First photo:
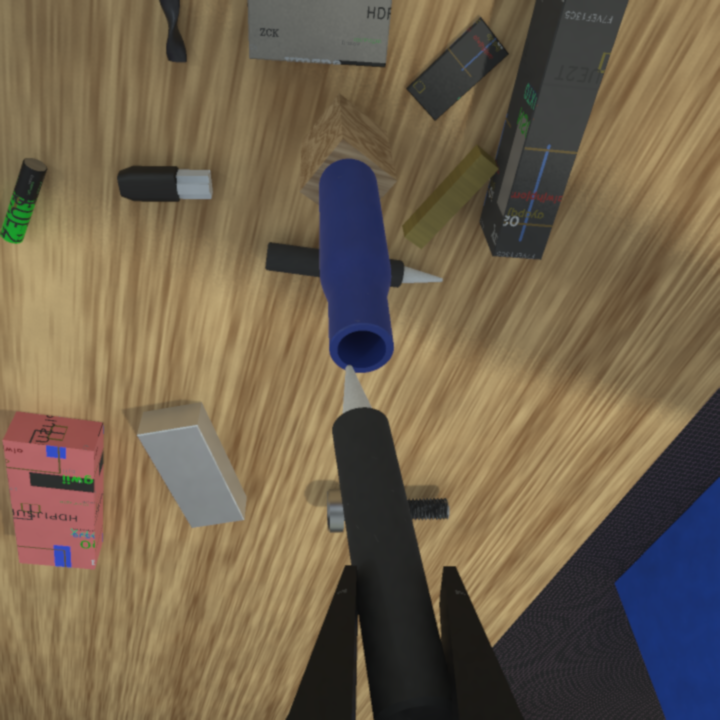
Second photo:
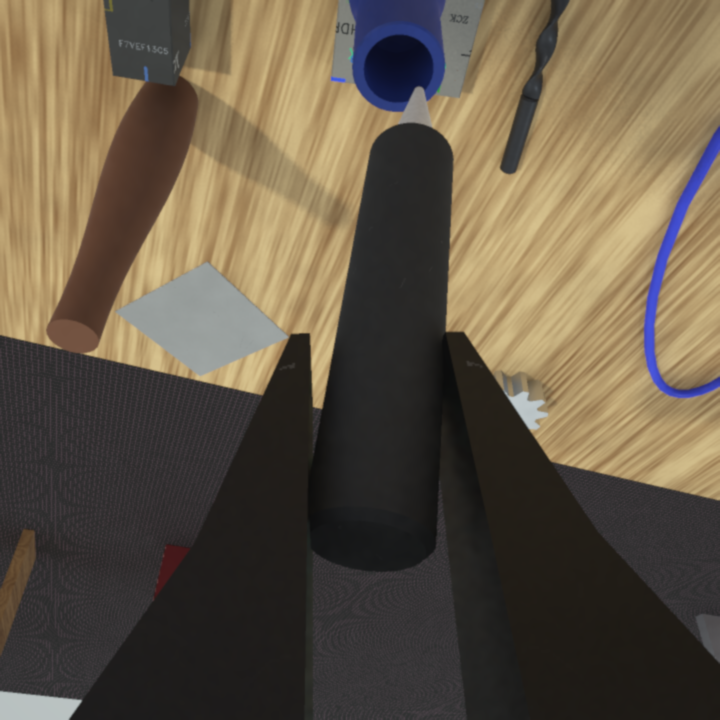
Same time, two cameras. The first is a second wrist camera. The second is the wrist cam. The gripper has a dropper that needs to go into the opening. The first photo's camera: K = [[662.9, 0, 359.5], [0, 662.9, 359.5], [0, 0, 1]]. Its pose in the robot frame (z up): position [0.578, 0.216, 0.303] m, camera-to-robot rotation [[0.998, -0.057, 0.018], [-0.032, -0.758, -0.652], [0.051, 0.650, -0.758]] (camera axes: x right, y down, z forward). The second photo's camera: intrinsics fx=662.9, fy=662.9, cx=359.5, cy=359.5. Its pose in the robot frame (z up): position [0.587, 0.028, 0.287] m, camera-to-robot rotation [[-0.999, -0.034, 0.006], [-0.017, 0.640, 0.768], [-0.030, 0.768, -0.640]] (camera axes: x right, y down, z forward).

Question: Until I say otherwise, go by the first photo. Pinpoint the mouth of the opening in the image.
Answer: (361, 349)
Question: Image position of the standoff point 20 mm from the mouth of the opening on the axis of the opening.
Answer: (365, 397)
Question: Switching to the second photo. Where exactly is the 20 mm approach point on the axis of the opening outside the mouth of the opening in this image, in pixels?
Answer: (399, 123)
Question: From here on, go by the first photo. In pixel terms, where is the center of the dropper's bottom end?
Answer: (349, 367)
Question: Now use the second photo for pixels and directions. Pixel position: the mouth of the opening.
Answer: (398, 69)
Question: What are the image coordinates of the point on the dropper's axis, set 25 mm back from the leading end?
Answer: (410, 166)
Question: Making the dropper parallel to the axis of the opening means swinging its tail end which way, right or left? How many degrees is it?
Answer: 4.9 deg right
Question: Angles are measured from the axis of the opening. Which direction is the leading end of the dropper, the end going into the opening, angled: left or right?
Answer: right
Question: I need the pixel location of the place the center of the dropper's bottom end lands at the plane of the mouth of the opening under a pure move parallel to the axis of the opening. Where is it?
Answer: (418, 71)
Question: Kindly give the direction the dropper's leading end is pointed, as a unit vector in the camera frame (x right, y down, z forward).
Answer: [0.12, -0.77, 0.63]
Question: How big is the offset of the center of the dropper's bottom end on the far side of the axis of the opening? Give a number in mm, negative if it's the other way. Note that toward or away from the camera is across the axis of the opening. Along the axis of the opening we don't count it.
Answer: 1
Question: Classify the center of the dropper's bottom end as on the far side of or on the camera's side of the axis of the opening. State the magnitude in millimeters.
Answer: 1 mm to the far side
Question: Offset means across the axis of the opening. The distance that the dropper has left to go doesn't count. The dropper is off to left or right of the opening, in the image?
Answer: Right
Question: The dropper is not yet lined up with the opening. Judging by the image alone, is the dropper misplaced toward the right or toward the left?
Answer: Toward the right
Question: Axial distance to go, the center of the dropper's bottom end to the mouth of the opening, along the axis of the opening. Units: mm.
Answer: 8 mm
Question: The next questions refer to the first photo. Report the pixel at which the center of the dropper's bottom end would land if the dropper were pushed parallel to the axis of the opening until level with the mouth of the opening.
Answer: (348, 349)
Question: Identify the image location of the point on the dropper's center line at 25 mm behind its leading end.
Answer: (361, 432)
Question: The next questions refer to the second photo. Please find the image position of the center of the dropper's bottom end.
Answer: (419, 91)
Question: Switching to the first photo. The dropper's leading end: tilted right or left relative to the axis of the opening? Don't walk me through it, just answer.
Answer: left
